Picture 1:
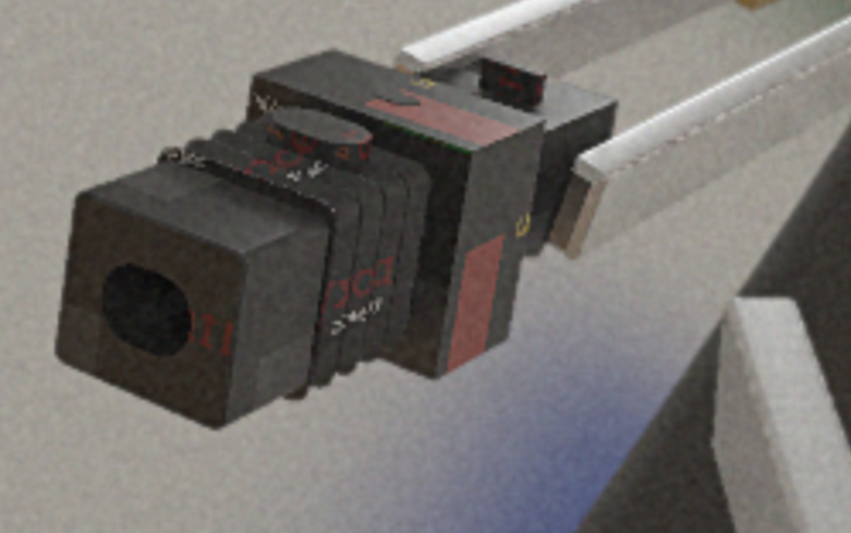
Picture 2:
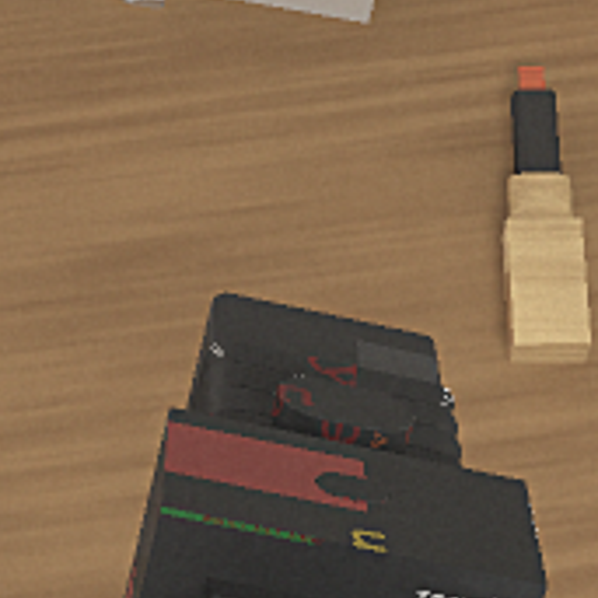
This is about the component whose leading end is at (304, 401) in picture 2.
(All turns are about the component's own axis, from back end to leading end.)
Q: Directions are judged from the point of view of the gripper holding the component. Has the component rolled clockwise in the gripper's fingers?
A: yes

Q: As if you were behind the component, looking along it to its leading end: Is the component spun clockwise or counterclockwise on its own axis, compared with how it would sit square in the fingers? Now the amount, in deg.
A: clockwise, 12.5°
